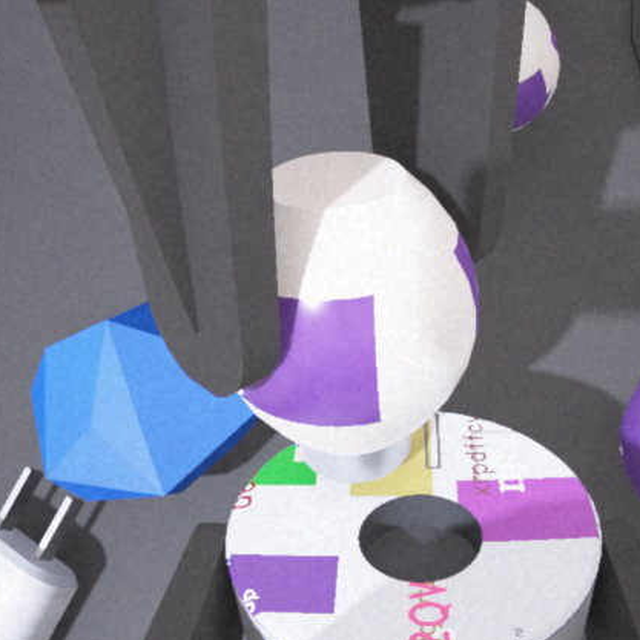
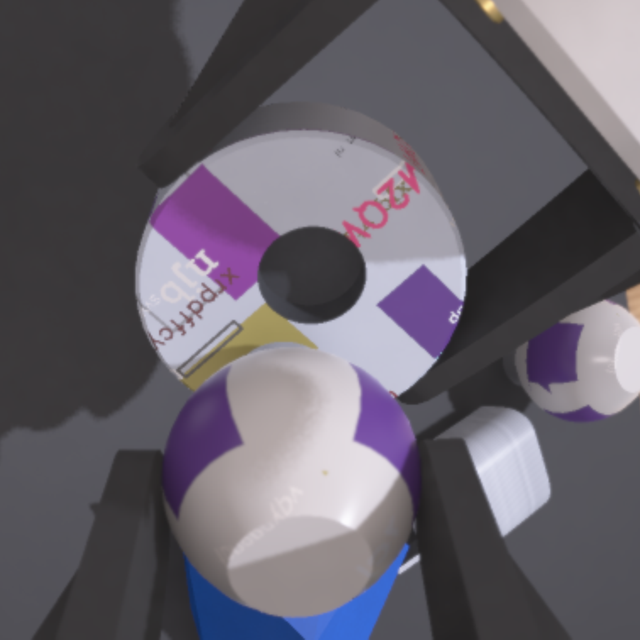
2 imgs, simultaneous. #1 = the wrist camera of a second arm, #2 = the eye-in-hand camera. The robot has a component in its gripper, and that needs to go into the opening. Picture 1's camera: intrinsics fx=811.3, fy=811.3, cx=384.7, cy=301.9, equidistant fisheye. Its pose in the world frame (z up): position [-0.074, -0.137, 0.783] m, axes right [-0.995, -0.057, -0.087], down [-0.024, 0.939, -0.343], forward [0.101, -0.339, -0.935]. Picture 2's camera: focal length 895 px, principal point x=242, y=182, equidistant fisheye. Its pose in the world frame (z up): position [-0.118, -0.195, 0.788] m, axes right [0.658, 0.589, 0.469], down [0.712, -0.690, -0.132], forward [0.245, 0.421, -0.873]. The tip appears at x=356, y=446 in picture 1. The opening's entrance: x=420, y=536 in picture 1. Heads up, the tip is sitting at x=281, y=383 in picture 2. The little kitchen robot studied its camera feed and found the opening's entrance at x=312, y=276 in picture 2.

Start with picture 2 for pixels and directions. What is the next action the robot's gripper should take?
Swing the component's back end 2.5 degrees left, pivoting on its tip. Move the component 5.4 mm right and 16.7 mm closer to the camera. Then guide it straight in.
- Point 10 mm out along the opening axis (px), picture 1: x=420, y=479
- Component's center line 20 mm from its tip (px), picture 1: x=345, y=329
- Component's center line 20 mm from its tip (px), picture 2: x=289, y=462
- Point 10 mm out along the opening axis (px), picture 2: x=315, y=308
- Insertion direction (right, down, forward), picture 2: [0.03, -0.35, 0.94]
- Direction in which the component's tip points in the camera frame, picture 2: [-0.02, -0.33, 0.94]
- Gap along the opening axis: 2.9 mm
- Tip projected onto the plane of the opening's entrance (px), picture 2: x=281, y=373
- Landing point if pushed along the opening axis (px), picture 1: x=357, y=461
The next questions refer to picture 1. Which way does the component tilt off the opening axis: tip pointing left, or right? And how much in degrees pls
1.1 degrees right
